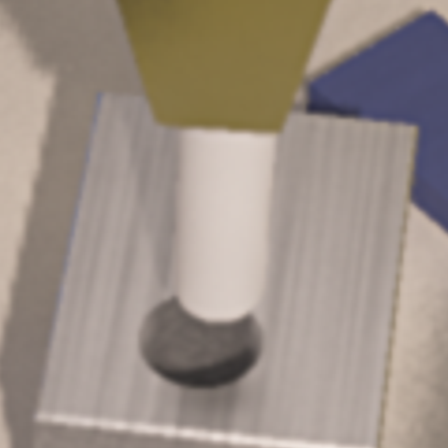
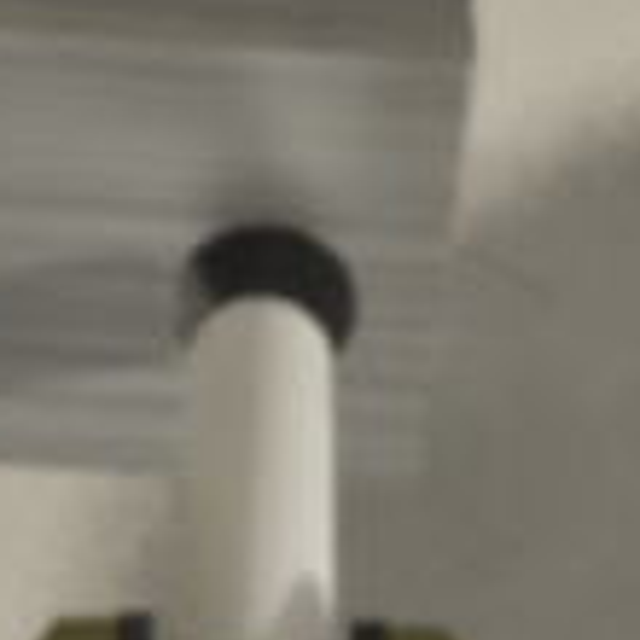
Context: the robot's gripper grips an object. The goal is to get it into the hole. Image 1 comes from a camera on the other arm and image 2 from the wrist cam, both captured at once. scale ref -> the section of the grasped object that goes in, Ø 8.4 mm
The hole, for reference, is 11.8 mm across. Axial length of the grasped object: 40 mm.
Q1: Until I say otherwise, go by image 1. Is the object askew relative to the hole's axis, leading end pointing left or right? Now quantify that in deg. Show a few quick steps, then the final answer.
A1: Leading end at [218, 289]
20 mm back along its center line: [226, 138]
If it were straight, that would be at [226, 137]
The difference has a component of 0.0 px left
At about 11.62 px/mm, that's 0.0 / 11.62 = 0.0 mm
Its rear end leans asin(0.0 / 20) = 0° that way
Answer: 0°

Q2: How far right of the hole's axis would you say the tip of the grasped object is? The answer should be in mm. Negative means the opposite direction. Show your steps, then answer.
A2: Leading end at [218, 289], hole at [200, 340]
Gap along the axis ≈ 7.2 mm
Pushed straight in, it lands at [215, 340]
Its miss has a component of 14.7 px right
Scale that way ≈ 10.71 px/mm
Offset = 14.7 / 10.71 = 1.4 mm
Answer: 1.4
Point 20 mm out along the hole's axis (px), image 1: [207, 194]
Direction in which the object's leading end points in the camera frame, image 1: [-0.02, 0.56, 0.83]
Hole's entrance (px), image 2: [263, 306]
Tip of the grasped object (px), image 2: [260, 352]
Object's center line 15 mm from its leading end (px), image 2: [255, 503]
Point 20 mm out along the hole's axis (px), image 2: [257, 498]
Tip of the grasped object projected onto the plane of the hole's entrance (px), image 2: [262, 287]

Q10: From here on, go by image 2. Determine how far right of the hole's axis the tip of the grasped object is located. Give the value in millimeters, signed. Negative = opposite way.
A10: -0.1
